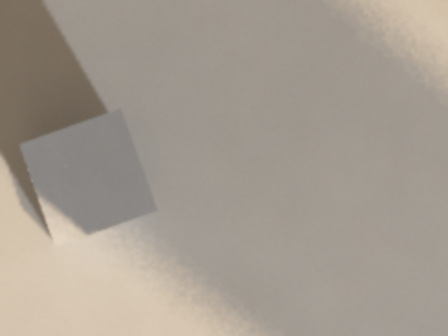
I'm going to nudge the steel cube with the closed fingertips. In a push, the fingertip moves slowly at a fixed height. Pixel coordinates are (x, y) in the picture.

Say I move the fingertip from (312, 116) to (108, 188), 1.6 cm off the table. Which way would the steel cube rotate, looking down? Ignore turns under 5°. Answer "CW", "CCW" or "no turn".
CW
